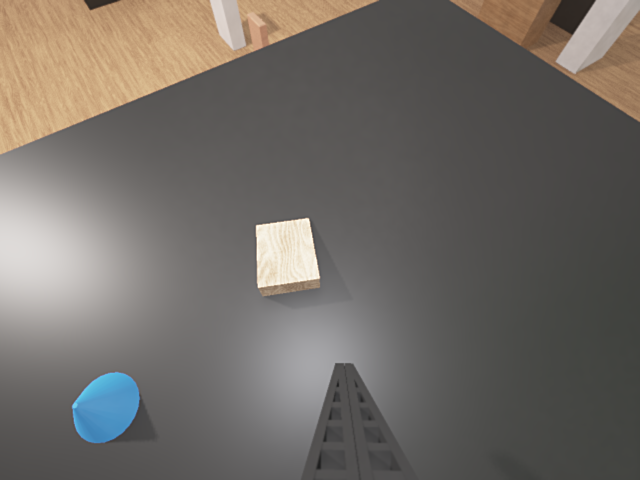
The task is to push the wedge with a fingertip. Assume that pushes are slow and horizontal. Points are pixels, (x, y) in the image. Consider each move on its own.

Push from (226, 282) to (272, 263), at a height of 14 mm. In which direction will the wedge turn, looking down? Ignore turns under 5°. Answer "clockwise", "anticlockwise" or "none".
none

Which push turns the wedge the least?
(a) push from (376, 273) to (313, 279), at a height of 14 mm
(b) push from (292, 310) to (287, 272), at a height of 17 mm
(b)

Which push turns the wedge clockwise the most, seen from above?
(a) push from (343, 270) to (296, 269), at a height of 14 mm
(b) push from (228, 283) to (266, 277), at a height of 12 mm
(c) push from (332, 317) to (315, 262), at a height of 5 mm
(a)
